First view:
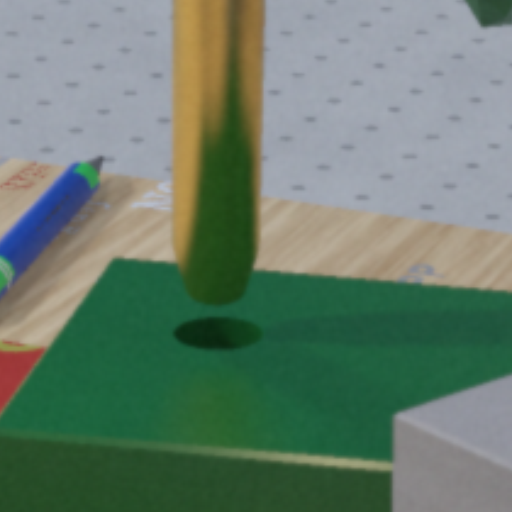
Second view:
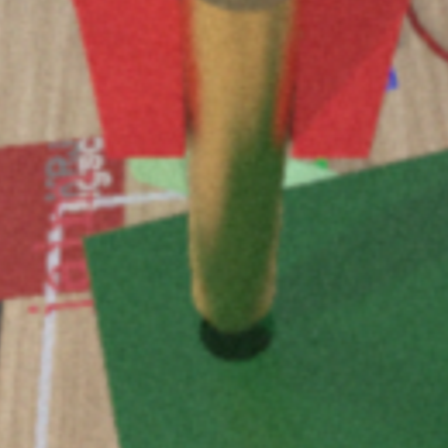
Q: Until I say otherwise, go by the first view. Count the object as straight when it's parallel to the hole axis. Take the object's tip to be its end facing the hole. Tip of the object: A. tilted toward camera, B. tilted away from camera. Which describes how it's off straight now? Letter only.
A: B
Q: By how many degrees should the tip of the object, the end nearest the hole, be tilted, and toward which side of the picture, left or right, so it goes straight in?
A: 2° to the right
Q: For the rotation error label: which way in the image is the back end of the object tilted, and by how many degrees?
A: Right, 2°
